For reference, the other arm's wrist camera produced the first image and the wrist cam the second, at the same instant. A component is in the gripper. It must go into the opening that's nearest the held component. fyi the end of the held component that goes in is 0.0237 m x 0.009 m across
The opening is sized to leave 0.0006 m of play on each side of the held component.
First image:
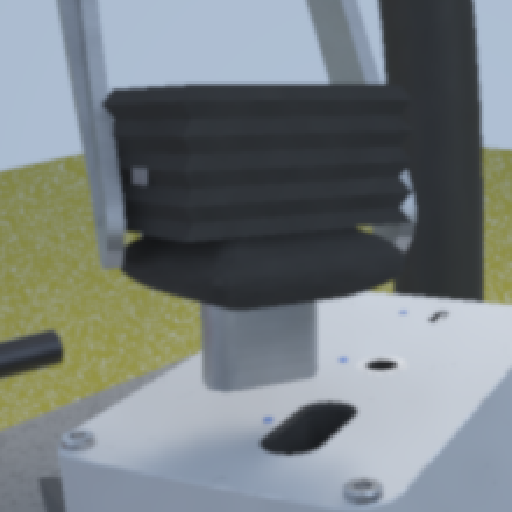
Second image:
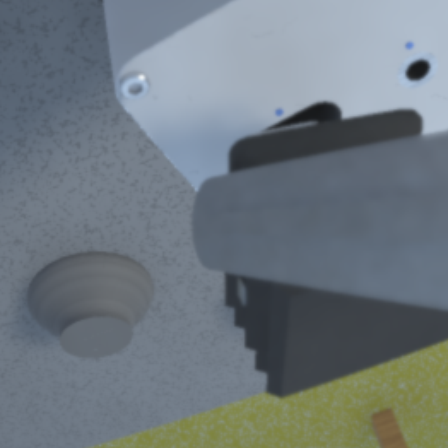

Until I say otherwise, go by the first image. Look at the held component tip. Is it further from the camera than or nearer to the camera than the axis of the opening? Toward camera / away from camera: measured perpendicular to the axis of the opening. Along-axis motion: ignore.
further
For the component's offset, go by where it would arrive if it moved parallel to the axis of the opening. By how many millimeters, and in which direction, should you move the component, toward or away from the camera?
1.7 mm toward the camera
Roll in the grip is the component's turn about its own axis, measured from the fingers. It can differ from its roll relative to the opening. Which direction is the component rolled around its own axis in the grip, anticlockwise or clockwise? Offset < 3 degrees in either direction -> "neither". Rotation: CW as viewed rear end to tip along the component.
anticlockwise
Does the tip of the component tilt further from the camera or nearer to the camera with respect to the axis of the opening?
nearer
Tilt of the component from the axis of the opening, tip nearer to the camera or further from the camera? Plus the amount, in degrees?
nearer, 8 degrees
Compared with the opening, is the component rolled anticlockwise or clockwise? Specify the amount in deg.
clockwise, 29 degrees
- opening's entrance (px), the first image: (309, 426)
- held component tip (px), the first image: (261, 380)
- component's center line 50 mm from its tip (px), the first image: (256, 109)
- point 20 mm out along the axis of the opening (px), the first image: (304, 325)
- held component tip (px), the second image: (281, 142)
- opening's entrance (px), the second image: (292, 134)
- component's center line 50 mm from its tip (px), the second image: (387, 299)
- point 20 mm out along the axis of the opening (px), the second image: (318, 190)
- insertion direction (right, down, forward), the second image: [-0.31, -0.75, 0.59]
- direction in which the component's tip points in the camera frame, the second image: [-0.42, -0.66, 0.62]
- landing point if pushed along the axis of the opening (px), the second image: (270, 118)
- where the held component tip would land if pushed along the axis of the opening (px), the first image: (264, 425)
